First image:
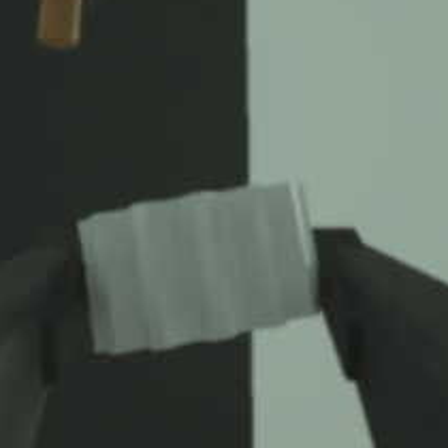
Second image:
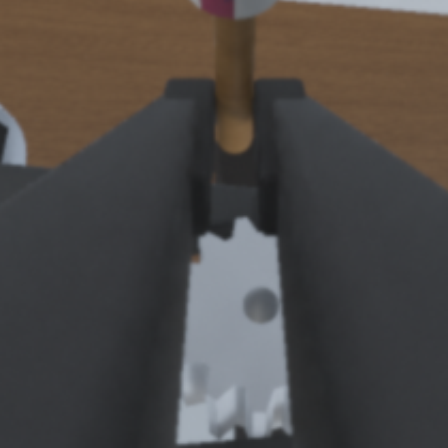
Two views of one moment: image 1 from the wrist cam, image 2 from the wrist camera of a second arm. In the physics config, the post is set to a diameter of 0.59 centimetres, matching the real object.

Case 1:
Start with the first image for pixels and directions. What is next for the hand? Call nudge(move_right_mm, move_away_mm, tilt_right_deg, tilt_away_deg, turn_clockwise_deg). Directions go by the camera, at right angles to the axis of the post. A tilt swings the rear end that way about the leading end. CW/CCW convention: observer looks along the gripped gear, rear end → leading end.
nudge(-21.4, -1.9, -11, 1, 0)
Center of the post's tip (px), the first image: (58, 42)
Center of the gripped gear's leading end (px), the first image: (192, 204)
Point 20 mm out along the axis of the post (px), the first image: (48, 173)
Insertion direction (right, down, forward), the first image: [0.02, -0.98, 0.22]
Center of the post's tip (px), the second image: (234, 136)
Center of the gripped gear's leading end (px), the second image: (260, 304)
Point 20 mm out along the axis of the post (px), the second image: (234, 181)
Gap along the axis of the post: 23.7 mm
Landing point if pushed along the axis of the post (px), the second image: (265, 264)
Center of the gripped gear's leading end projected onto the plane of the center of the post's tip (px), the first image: (196, 54)

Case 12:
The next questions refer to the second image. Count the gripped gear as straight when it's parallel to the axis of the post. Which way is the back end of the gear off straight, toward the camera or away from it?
Toward the camera, by 11°.
